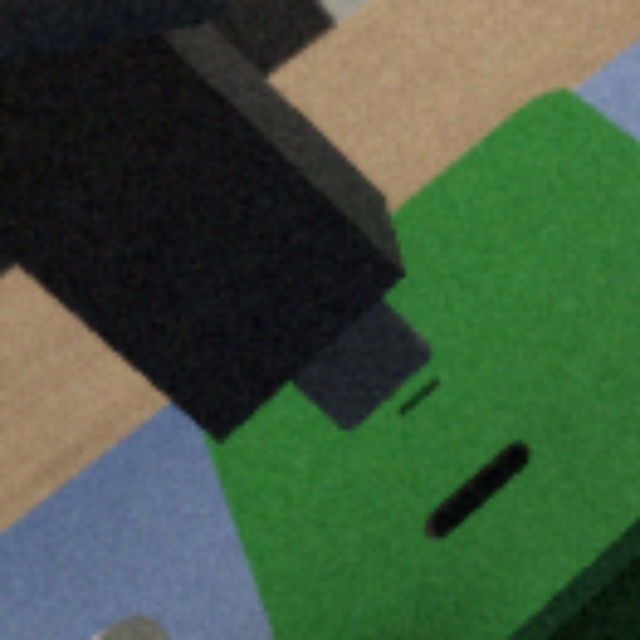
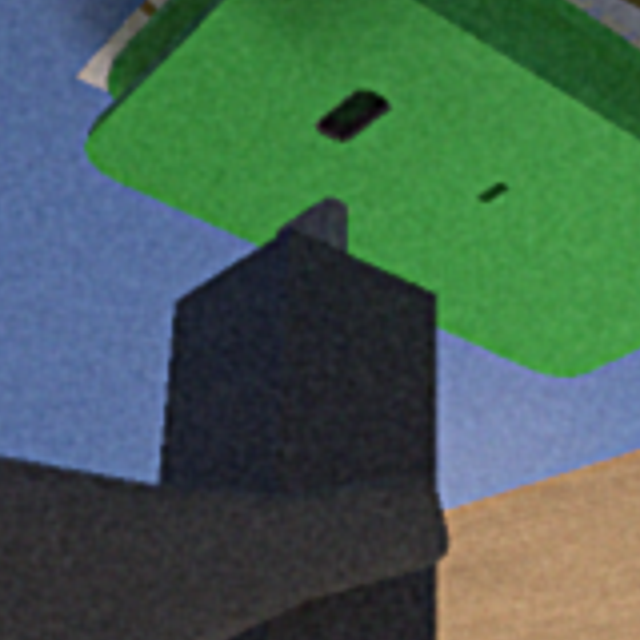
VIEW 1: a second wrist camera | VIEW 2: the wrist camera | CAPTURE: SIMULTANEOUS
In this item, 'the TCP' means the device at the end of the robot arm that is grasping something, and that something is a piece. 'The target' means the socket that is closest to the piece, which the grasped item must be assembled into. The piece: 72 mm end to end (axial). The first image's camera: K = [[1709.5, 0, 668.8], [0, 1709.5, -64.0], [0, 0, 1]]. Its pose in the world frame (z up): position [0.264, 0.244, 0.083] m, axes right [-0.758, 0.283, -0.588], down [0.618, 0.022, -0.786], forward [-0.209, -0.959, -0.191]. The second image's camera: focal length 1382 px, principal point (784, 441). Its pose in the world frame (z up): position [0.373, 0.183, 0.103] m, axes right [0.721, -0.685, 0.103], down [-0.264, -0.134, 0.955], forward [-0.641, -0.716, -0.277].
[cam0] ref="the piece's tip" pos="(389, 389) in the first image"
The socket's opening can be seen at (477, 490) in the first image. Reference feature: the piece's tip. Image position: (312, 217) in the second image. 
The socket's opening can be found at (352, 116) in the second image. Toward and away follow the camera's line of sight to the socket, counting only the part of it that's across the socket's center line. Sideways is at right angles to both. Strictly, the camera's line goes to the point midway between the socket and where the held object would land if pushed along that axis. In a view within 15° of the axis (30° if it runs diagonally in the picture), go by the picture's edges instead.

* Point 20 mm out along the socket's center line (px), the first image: (308, 297)
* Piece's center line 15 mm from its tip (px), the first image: (231, 241)
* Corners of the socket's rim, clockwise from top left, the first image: (425, 521), (517, 440), (530, 458), (436, 541)
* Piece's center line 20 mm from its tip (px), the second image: (302, 428)
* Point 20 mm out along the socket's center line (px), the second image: (309, 308)
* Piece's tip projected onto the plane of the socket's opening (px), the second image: (337, 109)
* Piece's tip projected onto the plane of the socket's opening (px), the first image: (485, 498)
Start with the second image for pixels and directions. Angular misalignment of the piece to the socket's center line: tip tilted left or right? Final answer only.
Left
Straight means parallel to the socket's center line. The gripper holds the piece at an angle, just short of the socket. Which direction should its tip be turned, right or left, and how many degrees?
Right, 8 degrees
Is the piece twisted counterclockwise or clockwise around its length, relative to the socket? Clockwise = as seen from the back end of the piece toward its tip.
Clockwise
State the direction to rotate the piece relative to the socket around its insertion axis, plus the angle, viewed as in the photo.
counterclockwise, 7°
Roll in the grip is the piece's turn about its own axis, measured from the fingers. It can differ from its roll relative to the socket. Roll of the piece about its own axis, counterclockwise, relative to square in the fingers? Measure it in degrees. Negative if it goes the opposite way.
18
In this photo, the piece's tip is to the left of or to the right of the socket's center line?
Left
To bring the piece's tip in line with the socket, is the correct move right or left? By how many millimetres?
1 mm right
